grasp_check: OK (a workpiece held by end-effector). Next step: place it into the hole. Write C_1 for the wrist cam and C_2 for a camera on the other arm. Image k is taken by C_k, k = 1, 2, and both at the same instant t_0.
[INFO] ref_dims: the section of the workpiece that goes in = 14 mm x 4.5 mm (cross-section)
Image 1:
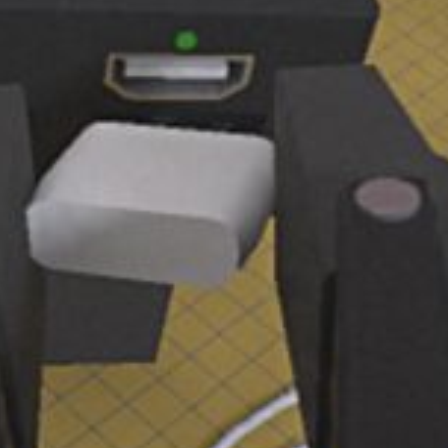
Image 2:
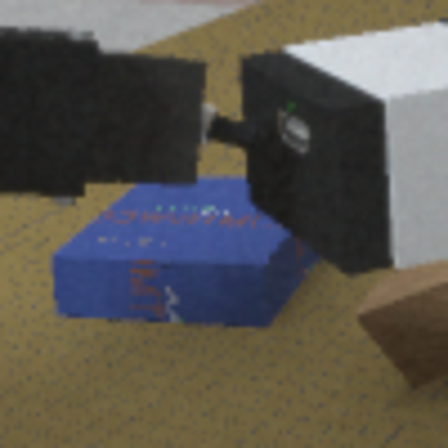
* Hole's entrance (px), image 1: (178, 77)
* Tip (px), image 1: (202, 128)
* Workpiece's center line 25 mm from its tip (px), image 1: (136, 232)
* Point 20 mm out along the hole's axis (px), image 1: (210, 212)
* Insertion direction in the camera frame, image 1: [-0.17, -0.66, 0.73]
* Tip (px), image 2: (255, 138)
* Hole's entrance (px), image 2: (293, 132)
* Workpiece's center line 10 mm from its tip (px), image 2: (206, 125)
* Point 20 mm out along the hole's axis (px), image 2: (199, 148)
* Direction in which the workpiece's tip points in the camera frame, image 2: [0.97, 0.26, -0.02]
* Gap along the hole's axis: 8.6 mm
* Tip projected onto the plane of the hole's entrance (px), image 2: (295, 131)
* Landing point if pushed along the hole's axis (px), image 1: (188, 74)
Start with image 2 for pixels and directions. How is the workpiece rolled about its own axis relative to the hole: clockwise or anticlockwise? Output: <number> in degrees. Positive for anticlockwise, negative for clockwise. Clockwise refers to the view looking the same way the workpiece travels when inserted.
10
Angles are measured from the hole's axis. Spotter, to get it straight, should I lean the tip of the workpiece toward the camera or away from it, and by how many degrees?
Away from the camera, 21°
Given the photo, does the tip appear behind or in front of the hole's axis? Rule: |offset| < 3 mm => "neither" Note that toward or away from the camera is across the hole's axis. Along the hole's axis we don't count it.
neither
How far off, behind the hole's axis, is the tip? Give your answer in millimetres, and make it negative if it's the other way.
-1.2
